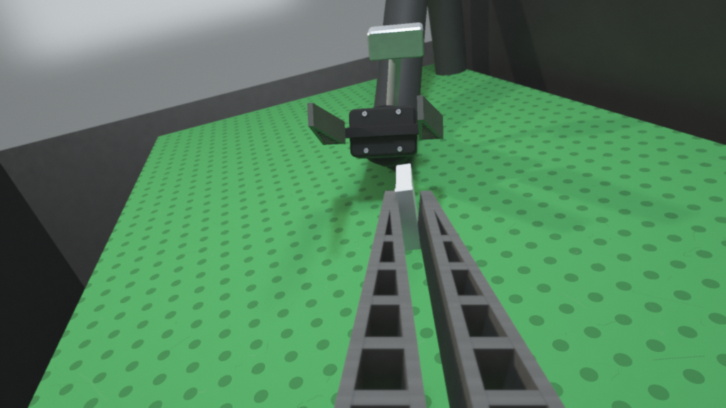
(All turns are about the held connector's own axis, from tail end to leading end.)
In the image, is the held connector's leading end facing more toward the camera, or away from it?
away
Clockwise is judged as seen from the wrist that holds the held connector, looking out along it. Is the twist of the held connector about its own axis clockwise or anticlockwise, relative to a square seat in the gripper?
anticlockwise
